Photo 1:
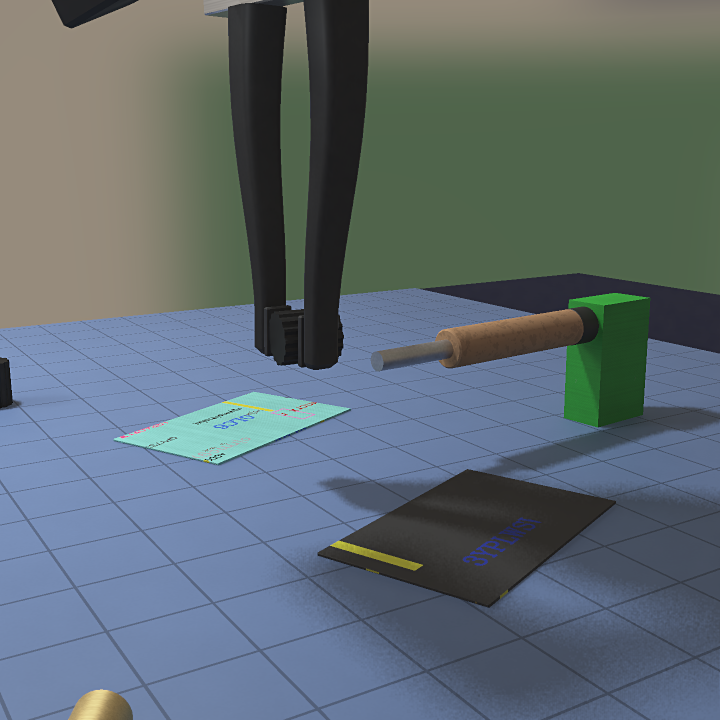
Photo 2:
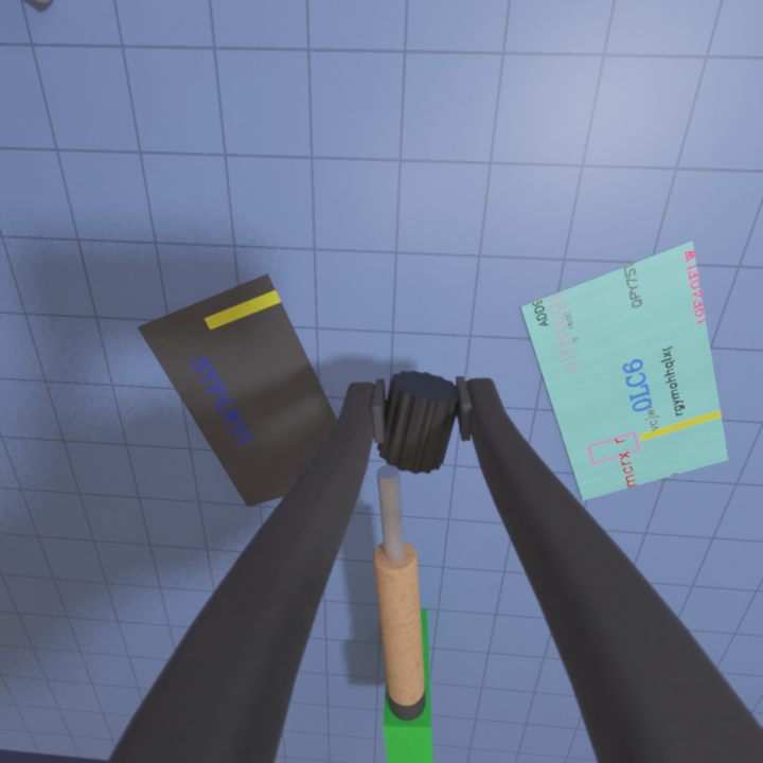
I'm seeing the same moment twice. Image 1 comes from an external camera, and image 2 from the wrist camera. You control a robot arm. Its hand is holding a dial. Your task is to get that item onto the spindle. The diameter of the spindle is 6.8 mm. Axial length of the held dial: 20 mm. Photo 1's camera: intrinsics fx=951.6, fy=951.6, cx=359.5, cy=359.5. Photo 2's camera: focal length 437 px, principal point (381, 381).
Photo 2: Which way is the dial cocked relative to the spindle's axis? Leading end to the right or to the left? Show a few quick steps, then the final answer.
Leading end at (410, 453)
10 mm back along its center line: (418, 420)
If it were straight, that would be at (408, 419)
The difference has a component of 9.9 px to the right
At about 3.98 px/mm, that's 9.9 / 3.98 = 2.5 mm
Its tail end leans asin(2.5 / 10) = 14° that way, so its leading end points to the left
Answer: left
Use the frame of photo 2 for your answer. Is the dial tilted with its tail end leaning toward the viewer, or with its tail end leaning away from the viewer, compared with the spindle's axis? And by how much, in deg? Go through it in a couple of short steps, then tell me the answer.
Leading end at (410, 453)
10 mm back along its center line: (418, 420)
If it were straight, that would be at (408, 419)
The difference has a component of 0.1 px toward the viewer
At about 1.91 px/mm, that's 0.1 / 1.91 = 0.1 mm
Its tail end leans asin(0.1 / 10) = 1° that way, so its leading end points away from the viewer
Answer: 1 degree toward
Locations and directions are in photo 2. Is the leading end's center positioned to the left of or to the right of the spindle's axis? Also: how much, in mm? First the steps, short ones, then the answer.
Leading end at (410, 453), spindle at (388, 471)
Gap along the axis ≈ 12.6 mm
Pushed straight on, it lands at (412, 493)
Its miss has a component of 22.7 px to the right
Scale that way ≈ 3.53 px/mm
Offset = 22.7 / 3.53 = 6.4 mm
Answer: 6.4 mm right
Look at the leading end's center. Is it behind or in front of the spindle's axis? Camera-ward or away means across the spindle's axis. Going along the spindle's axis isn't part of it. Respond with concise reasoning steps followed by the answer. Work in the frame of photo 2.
Photo 2: leading end at (410, 453), spindle at (388, 471)
Photo 1: leading end at (333, 333), spindle at (376, 361)
Let g be the gap along the axis, d the offset away from photo 2's camera, and s the offset to the right in photo 2
s ≈ 6.4 mm
In photo 2 it looks 4.1 mm out along the axis: 0.82 g + 0.57 d - 0.02 s = 4.1
In photo 1 it looks -11.8 mm across the axis (down is positive): 0.98 d - 0.21 s = -11.8
Solving: g = 12.6 mm, d = -10.7 mm
Answer: in front
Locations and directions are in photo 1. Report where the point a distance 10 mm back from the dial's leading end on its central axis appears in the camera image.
(305, 335)
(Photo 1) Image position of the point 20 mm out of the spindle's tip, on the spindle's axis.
(328, 370)
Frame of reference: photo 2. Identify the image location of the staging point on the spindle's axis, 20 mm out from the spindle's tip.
(383, 411)
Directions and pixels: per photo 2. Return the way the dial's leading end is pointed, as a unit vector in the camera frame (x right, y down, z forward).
[-0.18, 0.90, 0.39]
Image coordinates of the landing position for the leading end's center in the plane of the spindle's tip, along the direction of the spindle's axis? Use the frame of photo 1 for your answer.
(363, 328)
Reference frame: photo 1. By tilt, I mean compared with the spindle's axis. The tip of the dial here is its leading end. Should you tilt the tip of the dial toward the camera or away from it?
away
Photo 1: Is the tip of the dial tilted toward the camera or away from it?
toward
